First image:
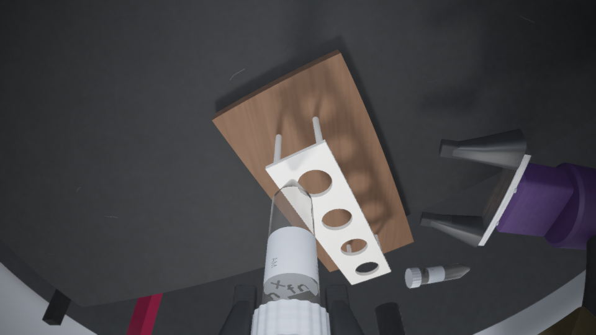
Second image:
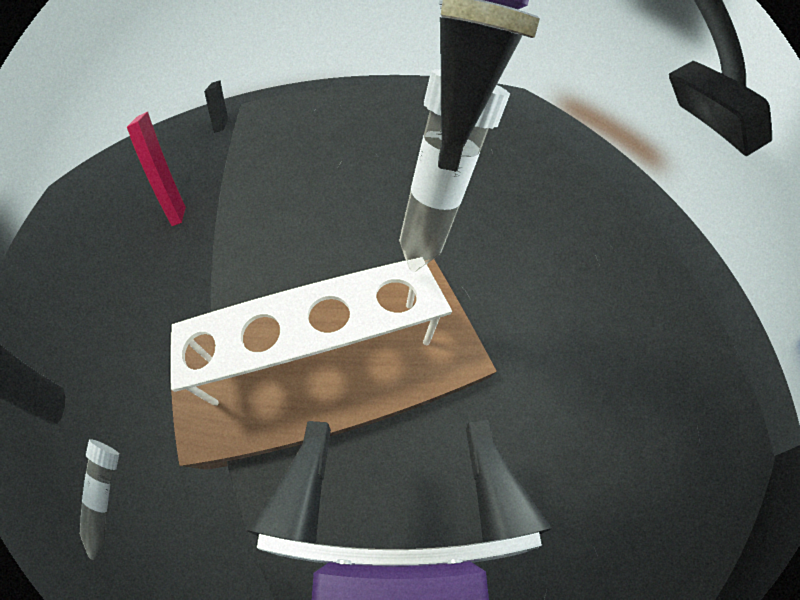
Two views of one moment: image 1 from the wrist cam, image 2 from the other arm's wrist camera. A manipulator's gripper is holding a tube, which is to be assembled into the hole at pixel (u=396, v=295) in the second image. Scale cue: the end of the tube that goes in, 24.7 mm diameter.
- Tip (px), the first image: [292, 182]
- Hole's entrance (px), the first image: [315, 184]
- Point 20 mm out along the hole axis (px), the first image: [317, 202]
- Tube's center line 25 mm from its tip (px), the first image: [292, 206]
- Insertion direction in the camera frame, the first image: [-0.01, -0.58, 0.81]
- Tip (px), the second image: [413, 268]
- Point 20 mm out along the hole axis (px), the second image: [399, 274]
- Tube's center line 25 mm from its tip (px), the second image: [422, 239]
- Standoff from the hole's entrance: 8 mm
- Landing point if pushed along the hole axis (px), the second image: [411, 276]
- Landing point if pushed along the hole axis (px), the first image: [292, 175]
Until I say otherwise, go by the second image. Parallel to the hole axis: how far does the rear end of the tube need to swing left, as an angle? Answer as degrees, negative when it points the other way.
4
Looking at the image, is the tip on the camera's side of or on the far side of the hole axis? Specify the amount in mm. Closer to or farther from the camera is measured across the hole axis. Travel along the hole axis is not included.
16 mm to the far side
